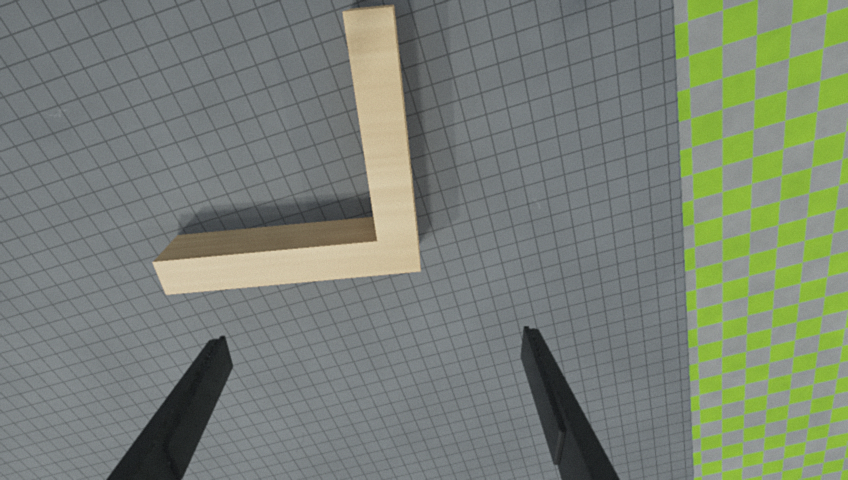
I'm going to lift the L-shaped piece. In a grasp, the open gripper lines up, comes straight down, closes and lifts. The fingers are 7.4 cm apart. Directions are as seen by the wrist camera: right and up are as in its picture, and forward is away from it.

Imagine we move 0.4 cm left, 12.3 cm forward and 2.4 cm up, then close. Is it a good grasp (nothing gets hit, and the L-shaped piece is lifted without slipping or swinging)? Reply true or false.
false

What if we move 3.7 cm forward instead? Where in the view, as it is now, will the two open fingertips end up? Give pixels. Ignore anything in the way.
(275, 324) and (498, 317)

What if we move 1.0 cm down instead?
(229, 388) and (521, 378)

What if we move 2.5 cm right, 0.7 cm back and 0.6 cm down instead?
(322, 381) and (632, 371)

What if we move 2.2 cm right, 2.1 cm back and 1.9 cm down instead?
(296, 463) and (647, 449)

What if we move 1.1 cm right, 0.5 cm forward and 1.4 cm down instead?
(277, 399) and (557, 389)

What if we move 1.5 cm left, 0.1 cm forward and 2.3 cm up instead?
(170, 260) and (461, 251)

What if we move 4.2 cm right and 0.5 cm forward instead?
(398, 346) and (675, 336)
